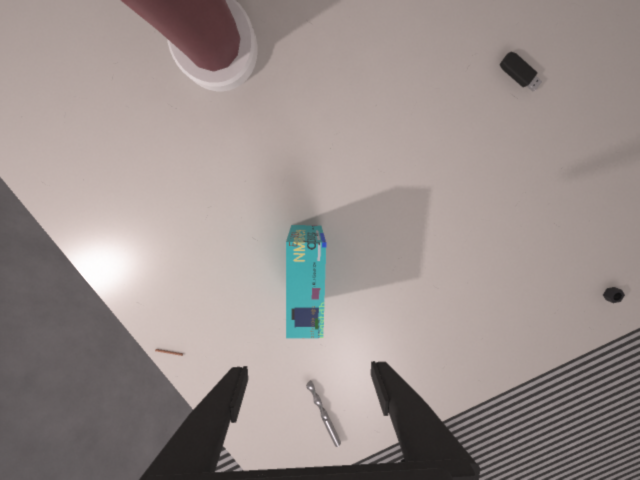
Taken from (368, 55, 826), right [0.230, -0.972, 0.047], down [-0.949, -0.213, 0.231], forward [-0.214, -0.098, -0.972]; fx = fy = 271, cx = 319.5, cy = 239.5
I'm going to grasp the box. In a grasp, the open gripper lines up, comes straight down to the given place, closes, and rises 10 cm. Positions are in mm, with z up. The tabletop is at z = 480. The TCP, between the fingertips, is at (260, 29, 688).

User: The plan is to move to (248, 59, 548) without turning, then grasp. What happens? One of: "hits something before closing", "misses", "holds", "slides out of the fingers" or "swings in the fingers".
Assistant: hits something before closing
